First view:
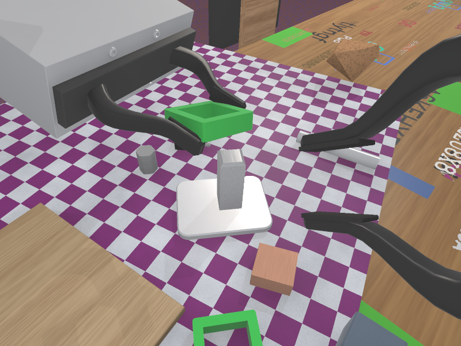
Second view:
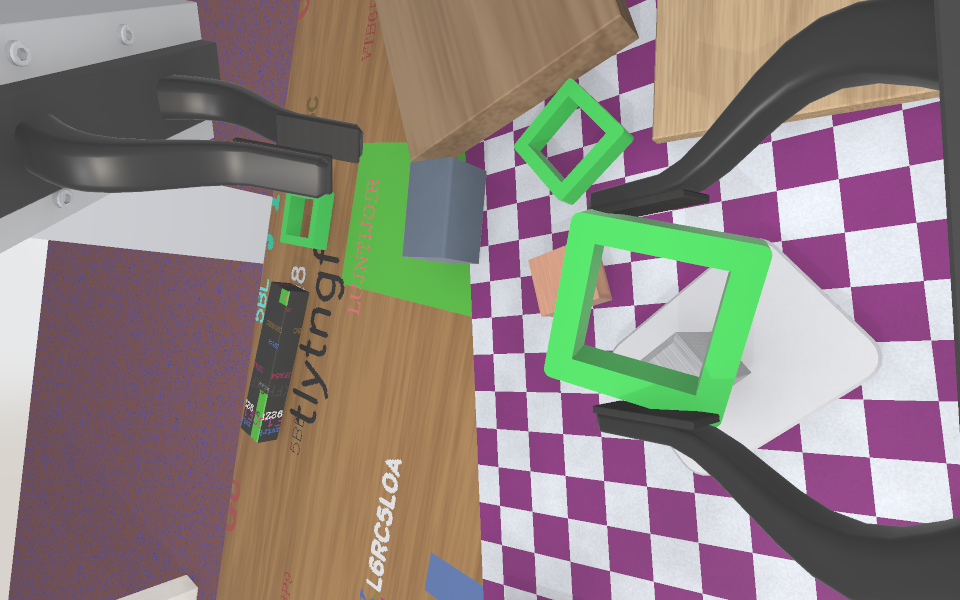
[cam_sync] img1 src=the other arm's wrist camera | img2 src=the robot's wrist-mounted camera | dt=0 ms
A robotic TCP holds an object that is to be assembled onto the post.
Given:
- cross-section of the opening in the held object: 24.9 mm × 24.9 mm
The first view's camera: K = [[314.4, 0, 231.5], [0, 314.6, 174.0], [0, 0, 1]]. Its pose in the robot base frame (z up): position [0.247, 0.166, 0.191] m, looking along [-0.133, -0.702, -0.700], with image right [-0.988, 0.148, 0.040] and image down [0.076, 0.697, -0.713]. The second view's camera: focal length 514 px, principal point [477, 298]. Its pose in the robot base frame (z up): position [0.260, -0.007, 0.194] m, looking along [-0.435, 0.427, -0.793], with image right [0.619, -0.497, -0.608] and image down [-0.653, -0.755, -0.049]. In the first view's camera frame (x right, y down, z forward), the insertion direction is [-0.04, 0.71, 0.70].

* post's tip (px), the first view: [231, 155]
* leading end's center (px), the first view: [208, 128]
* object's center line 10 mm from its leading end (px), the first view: [208, 110]
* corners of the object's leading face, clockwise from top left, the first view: [164, 126], [212, 116], [253, 129], [203, 143]
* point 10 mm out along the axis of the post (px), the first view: [231, 144]
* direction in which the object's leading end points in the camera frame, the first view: [-0.02, 0.90, 0.43]
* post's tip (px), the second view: [669, 376]
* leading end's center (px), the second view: [651, 306]
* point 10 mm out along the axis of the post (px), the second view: [657, 379]
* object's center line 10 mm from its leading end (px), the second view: [645, 318]
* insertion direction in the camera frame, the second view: [0.61, 0.05, 0.79]
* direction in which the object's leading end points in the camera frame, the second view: [0.43, -0.22, 0.87]
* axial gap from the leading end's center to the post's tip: 30.7 mm
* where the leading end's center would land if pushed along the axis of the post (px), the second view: [691, 311]
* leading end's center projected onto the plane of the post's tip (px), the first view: [209, 167]

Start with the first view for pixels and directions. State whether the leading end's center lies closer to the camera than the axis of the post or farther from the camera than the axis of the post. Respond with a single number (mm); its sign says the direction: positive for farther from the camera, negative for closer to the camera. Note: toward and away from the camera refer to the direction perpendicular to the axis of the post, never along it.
-11.7

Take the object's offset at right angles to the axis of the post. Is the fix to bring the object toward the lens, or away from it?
Away from the lens, 11.7 mm.

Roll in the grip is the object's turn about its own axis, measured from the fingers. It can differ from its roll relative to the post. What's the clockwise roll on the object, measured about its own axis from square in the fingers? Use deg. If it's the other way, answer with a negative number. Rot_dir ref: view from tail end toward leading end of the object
+16.7

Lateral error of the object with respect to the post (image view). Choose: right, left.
Left

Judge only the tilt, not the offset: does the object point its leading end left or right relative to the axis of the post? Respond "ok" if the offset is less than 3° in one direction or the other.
ok

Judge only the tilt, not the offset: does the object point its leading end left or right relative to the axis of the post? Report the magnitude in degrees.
0.8° right

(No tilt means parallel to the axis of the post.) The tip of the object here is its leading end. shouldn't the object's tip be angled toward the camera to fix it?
no

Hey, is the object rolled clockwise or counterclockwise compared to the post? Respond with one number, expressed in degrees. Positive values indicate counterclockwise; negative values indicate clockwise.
+33.9

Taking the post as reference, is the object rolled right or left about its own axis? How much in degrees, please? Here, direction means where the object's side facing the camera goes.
33.9° right
